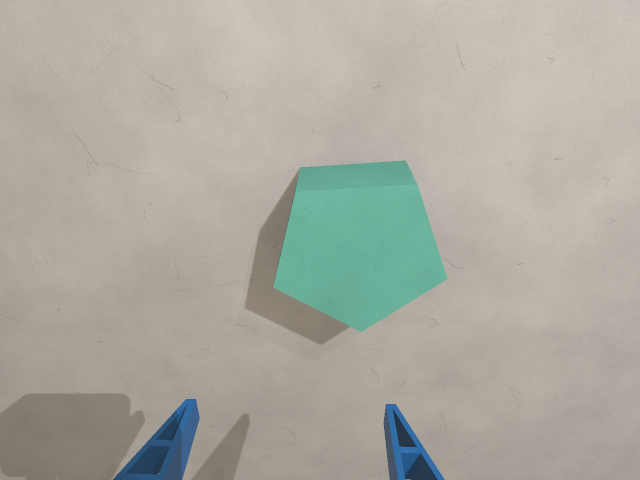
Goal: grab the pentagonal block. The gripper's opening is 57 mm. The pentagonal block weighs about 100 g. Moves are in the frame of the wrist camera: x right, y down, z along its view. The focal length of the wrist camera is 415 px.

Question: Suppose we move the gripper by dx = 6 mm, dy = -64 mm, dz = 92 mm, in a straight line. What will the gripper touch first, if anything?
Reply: The pentagonal block

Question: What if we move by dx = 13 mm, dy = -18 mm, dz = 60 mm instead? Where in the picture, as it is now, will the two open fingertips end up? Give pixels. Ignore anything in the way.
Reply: (266, 314) and (393, 317)

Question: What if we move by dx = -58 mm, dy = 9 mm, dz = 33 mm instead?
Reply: (73, 397) and (220, 401)

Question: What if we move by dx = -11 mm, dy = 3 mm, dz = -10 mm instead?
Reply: (148, 434) and (350, 440)

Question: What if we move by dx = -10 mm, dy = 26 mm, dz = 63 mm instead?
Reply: (216, 409) and (340, 412)

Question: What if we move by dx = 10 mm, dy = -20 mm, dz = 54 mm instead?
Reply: (256, 313) and (387, 316)

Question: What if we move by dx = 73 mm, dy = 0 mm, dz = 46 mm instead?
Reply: (405, 364) and (543, 367)

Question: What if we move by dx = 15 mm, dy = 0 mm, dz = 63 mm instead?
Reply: (270, 352) and (395, 355)
